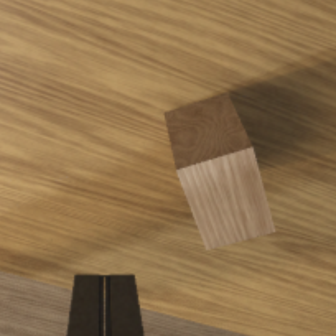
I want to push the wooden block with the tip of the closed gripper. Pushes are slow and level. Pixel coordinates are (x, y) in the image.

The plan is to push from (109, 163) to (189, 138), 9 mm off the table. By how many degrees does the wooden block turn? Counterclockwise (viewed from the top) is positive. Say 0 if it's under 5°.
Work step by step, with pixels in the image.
In the image, it goes mostly right.
The center of mass is at (216, 169). Projected to the push's height, it's at (210, 149).
The push's line passes above the center of mass.
Pushing right, above the center of mass, turns it clockwise.
Answer: -21
